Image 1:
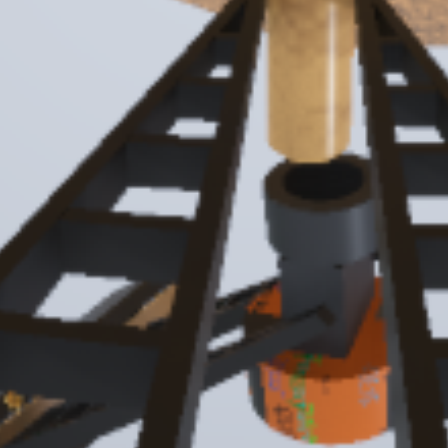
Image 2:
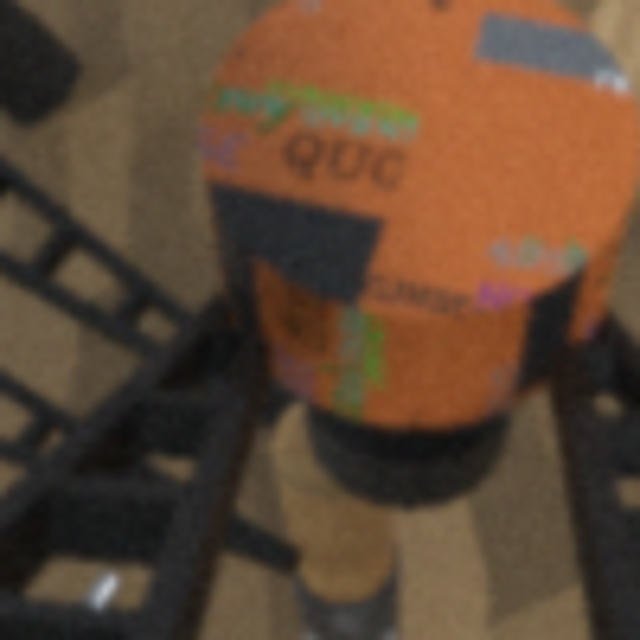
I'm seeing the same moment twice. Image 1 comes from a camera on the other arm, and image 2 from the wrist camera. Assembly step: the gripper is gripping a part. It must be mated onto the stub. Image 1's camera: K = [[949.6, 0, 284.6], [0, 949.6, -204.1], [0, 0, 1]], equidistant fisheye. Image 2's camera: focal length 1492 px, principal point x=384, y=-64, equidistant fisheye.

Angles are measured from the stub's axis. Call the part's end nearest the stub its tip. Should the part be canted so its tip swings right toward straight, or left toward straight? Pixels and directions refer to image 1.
Right

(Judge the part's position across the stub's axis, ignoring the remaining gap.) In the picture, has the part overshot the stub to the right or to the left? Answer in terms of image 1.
It has overshot to the right.

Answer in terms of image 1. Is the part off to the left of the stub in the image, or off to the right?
It's off to the right.

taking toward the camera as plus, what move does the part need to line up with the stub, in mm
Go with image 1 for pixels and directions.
+9 mm

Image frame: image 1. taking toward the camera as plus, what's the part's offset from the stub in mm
-9 mm
